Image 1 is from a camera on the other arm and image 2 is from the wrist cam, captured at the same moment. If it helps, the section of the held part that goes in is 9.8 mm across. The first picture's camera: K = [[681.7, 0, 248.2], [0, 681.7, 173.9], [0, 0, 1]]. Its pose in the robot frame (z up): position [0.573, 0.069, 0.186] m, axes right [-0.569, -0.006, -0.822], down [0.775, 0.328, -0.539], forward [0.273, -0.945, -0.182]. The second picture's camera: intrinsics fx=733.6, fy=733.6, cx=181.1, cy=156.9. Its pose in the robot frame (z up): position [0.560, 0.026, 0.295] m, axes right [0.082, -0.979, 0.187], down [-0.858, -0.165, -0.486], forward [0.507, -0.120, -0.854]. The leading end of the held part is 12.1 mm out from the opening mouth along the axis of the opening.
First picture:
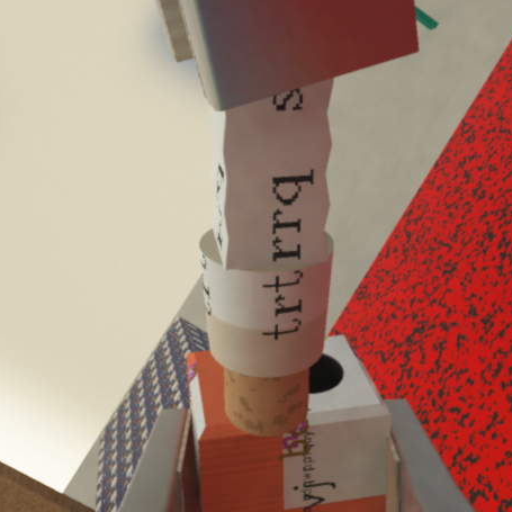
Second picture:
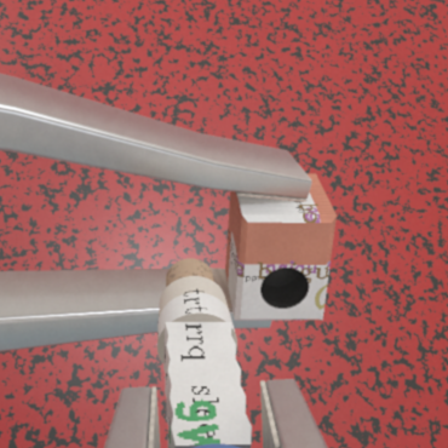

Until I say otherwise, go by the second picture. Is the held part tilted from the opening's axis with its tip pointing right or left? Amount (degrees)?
0.5 deg left

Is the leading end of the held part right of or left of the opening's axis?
Left

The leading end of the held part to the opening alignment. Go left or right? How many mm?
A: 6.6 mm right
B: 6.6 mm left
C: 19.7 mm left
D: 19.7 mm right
D

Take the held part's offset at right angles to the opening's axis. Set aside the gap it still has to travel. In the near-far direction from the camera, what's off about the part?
It's too near the camera.

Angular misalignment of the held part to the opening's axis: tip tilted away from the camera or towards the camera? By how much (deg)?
1.3 deg towards
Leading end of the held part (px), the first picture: (266, 409)
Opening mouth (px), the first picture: (307, 371)
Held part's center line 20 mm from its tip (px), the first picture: (266, 254)
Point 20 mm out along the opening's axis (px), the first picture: (308, 256)
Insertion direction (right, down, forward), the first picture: [0.03, 0.94, 0.33]
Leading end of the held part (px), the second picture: (189, 277)
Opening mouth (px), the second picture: (284, 288)
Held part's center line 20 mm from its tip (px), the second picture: (196, 340)
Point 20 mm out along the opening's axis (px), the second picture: (301, 344)
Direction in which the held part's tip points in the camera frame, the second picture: [-0.06, -0.42, 0.90]
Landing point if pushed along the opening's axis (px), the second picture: (186, 247)
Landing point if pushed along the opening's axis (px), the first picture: (268, 490)
